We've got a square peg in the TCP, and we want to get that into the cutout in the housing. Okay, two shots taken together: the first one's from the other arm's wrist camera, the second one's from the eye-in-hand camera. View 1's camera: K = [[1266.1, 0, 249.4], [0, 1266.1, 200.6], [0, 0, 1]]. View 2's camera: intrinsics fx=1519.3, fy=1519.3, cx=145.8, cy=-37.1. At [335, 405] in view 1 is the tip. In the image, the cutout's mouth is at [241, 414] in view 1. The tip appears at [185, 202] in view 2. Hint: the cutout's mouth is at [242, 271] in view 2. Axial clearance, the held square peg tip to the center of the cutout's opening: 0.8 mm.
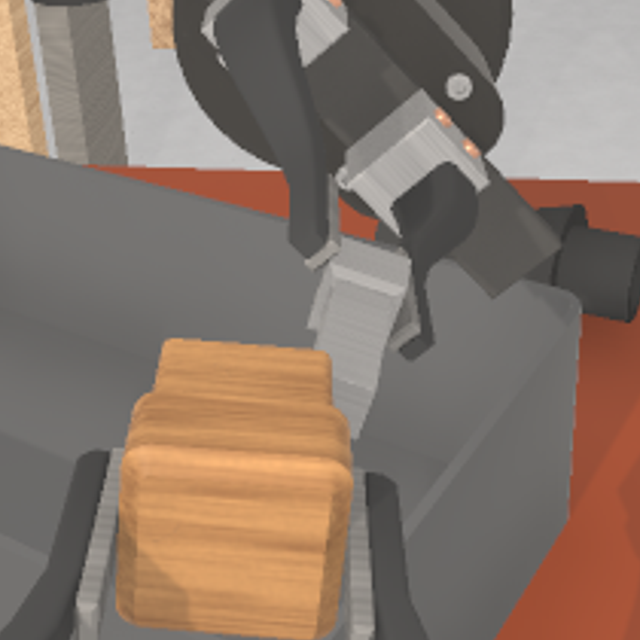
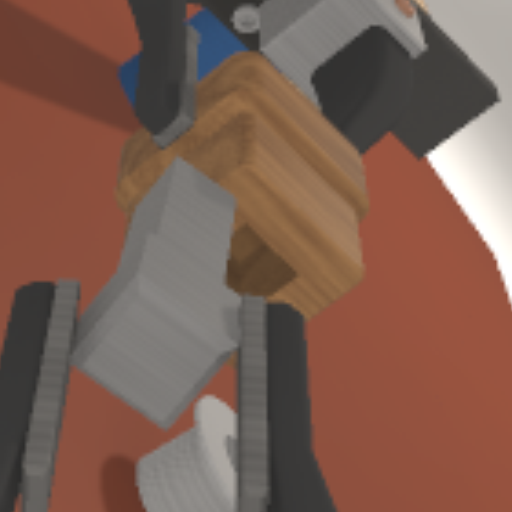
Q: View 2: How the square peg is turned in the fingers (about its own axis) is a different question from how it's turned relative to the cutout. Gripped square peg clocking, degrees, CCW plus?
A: -32°
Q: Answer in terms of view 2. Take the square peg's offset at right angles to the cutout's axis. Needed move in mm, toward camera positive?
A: -8.3 mm
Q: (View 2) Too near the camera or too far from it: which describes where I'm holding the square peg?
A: Too near the camera.
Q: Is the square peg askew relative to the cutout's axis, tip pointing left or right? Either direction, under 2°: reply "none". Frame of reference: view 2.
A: Right
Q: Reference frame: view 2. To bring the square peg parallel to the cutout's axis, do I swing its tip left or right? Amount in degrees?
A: Left, 4°
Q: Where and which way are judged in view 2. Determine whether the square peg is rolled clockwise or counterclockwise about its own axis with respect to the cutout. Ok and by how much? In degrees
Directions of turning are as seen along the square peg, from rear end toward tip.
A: Counterclockwise, 11°
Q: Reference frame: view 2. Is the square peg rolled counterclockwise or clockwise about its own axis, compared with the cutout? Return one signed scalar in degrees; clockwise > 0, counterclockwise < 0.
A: -11
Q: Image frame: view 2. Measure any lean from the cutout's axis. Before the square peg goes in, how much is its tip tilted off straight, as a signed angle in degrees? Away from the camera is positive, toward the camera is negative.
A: +8°
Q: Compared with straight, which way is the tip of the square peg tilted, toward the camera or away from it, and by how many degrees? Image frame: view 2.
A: Away from the camera, 8°
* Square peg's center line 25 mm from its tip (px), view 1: [359, 293]
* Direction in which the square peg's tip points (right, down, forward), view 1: [-0.18, 0.42, -0.89]
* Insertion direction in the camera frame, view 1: [-0.04, 0.40, -0.92]
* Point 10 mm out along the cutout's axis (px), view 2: [242, 333]
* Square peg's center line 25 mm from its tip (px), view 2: [157, 329]
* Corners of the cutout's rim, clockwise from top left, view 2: [185, 268], [245, 223], [299, 274], [239, 319]
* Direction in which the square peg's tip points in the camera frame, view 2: [0.12, -0.26, 0.96]
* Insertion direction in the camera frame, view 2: [0.05, -0.39, 0.92]
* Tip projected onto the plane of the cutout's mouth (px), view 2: [186, 198]
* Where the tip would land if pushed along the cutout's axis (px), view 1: [335, 409]
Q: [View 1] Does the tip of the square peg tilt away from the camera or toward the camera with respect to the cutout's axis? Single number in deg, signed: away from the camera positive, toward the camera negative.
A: 2
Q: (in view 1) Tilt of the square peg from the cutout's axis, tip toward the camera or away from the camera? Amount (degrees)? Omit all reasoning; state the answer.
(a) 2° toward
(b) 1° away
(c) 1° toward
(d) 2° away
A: d
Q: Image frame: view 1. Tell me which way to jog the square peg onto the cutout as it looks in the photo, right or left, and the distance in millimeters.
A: Left, 10.1 millimeters
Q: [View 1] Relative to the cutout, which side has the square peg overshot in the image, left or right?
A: Right
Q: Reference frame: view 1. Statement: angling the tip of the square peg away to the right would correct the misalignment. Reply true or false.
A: true
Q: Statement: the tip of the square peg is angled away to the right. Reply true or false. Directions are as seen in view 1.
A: false
